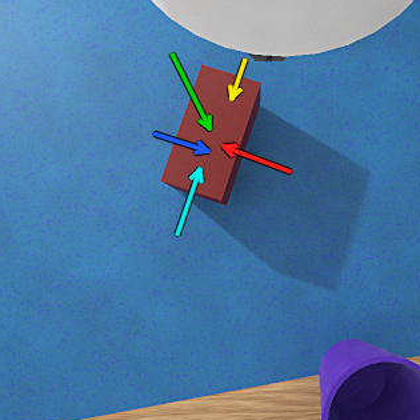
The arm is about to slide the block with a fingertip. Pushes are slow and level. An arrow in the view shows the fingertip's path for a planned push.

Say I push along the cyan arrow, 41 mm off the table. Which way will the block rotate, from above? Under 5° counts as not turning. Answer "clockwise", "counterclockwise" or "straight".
straight
